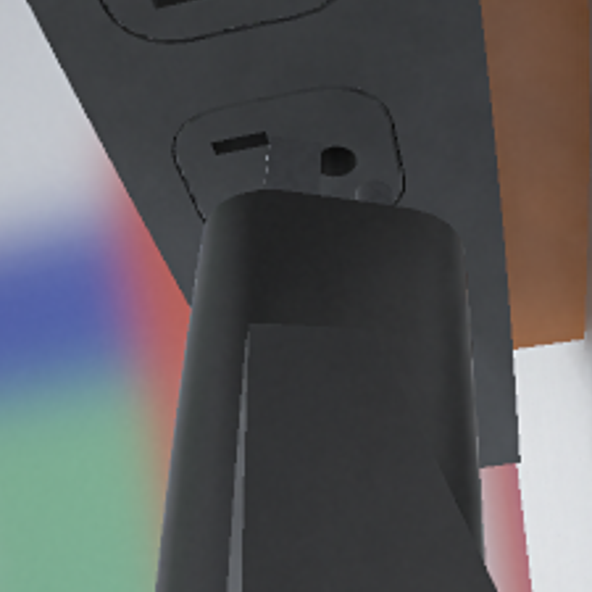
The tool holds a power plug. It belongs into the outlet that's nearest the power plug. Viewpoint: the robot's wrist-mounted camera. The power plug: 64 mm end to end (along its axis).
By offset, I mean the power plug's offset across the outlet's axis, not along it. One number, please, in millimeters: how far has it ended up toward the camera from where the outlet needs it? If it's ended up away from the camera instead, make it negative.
+1.1 mm
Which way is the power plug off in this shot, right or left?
It's off to the right.
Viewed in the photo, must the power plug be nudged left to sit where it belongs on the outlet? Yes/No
Yes
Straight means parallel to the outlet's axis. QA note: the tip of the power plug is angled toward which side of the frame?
Right
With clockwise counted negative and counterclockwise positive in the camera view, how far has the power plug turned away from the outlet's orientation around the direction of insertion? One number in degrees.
-21°
